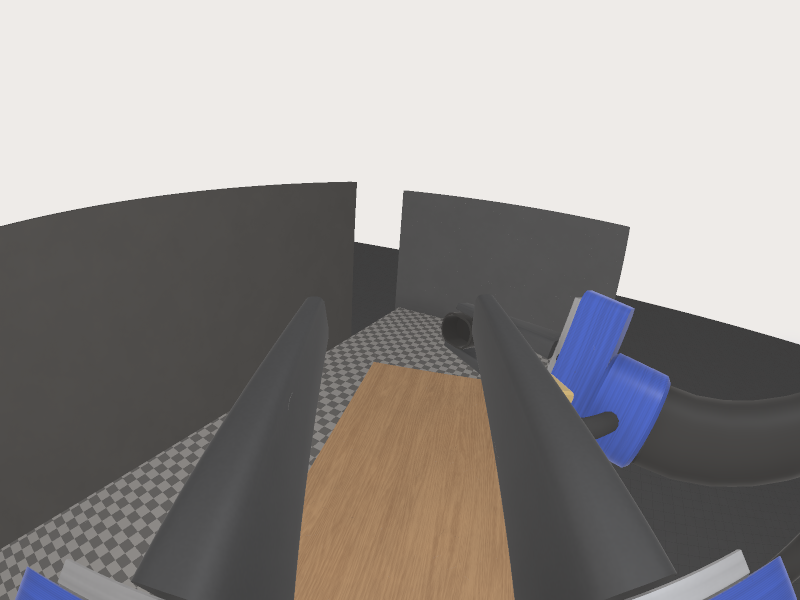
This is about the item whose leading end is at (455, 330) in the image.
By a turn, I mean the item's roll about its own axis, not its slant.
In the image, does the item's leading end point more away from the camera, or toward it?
toward
